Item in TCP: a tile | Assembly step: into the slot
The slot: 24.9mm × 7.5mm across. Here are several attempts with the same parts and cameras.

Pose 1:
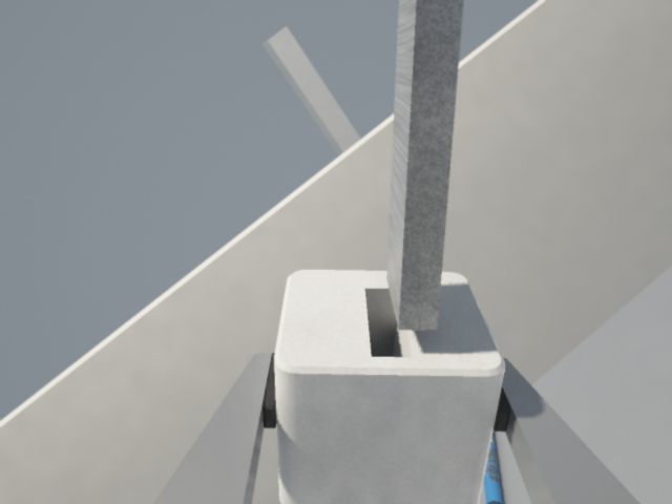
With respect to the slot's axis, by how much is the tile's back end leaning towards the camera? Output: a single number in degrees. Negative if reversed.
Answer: -6.7
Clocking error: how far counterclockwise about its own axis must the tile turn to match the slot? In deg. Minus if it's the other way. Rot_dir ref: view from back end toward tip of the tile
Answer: 0.0
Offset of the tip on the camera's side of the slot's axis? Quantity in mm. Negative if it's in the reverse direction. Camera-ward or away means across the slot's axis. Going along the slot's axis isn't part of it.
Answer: -1

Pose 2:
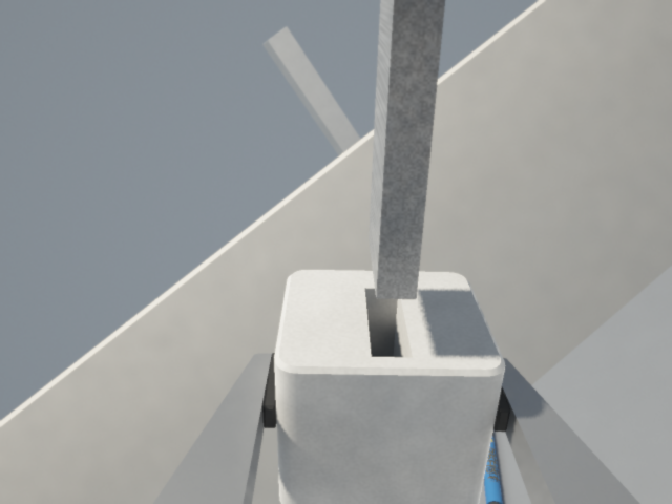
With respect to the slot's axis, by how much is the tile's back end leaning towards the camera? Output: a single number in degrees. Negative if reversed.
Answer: 0.0
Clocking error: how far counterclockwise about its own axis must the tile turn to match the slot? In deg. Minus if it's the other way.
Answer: 0.0
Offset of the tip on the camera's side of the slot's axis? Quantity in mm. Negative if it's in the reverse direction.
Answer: 0

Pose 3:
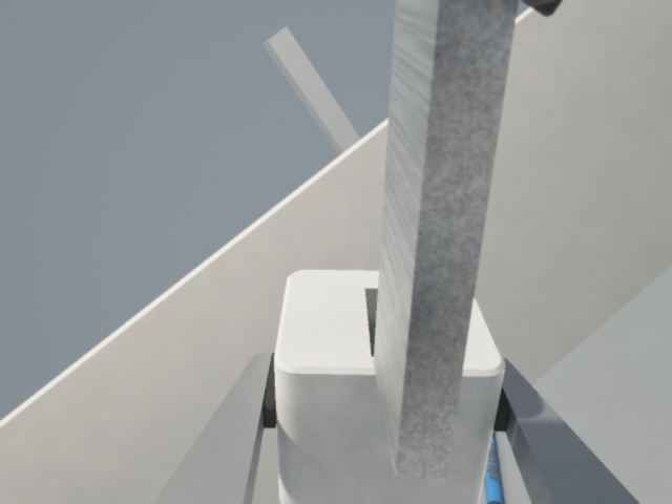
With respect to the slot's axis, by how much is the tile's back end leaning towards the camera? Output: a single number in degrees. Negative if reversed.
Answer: 0.0
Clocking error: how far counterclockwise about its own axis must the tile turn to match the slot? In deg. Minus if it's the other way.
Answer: -3.2
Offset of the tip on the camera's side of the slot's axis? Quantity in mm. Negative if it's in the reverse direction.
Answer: 29

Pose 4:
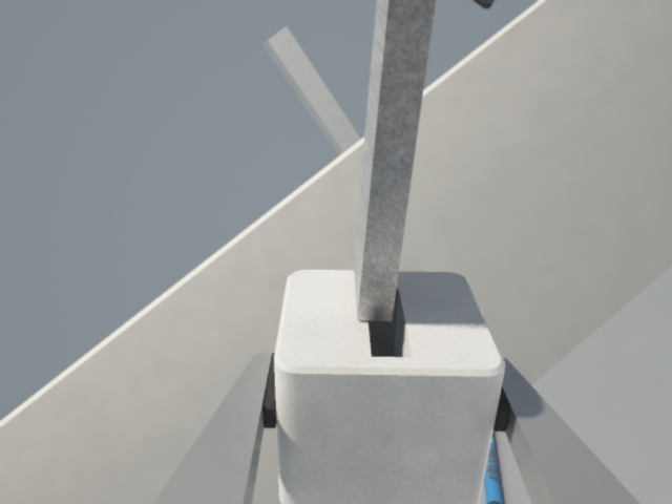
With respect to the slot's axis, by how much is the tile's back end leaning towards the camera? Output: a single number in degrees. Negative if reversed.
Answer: 2.2
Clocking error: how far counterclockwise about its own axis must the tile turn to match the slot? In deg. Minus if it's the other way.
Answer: -0.2
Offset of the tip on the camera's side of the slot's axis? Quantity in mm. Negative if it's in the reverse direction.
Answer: -10

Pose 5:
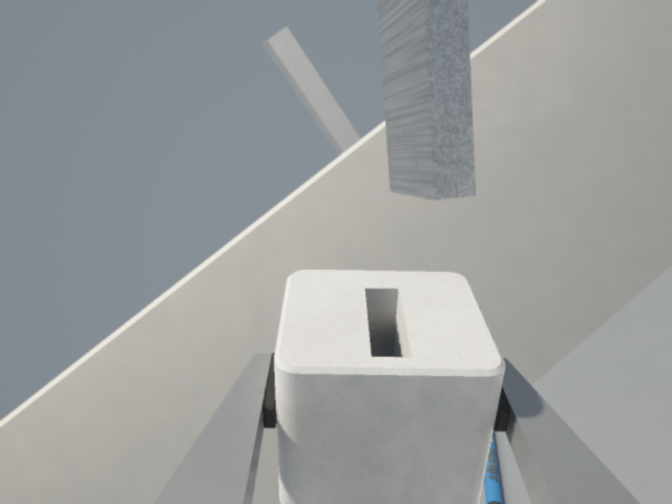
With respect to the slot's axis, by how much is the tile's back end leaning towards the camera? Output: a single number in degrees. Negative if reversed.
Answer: -14.3
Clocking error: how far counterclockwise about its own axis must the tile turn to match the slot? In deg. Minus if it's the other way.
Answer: -11.5

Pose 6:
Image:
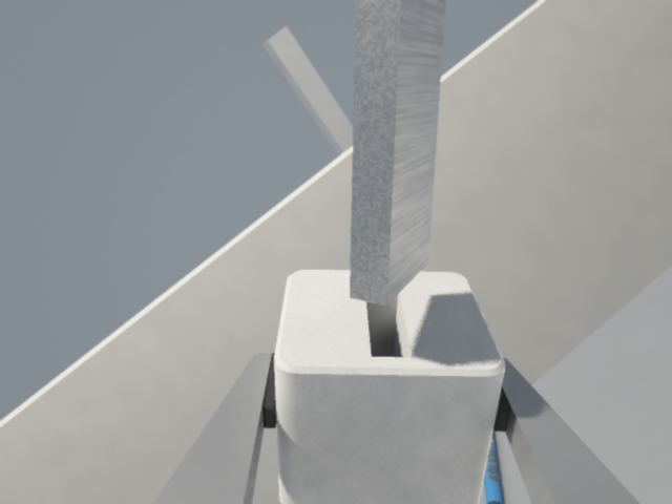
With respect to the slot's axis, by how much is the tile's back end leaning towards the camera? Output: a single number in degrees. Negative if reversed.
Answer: -8.4
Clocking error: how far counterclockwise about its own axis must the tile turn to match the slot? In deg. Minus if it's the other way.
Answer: 25.3
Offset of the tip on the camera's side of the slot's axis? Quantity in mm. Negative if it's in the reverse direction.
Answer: 3

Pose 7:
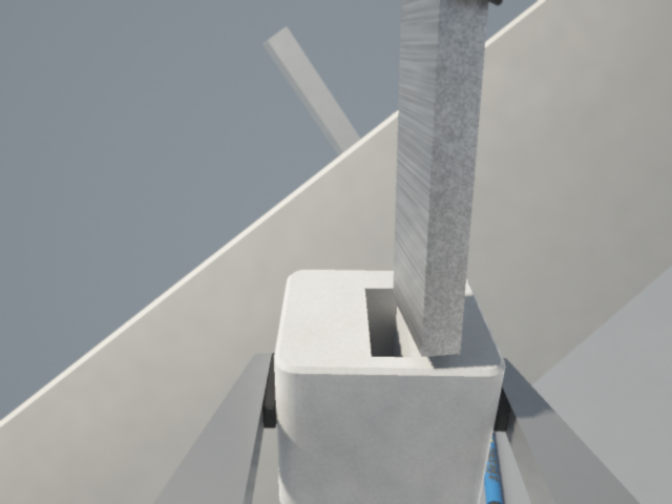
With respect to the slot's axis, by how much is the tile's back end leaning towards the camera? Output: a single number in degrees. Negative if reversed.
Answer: -5.0
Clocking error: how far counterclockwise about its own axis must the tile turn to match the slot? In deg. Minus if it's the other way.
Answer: -6.1
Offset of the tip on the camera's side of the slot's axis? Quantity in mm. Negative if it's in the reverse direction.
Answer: 2

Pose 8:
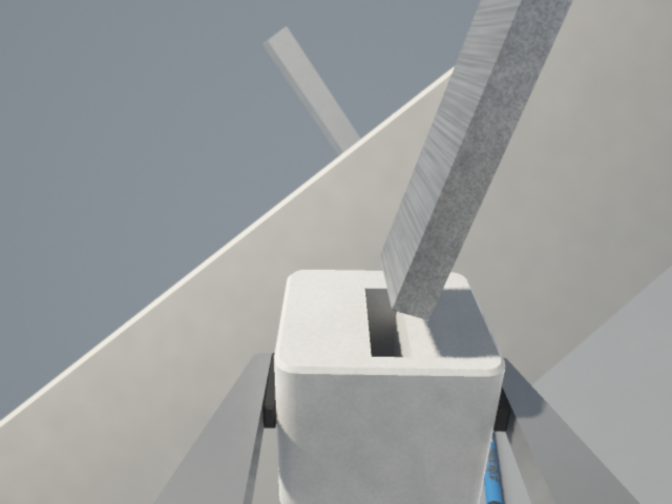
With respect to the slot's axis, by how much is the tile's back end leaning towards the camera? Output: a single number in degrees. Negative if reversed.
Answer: -7.2
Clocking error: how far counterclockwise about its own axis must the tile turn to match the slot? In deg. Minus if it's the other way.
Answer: 0.0
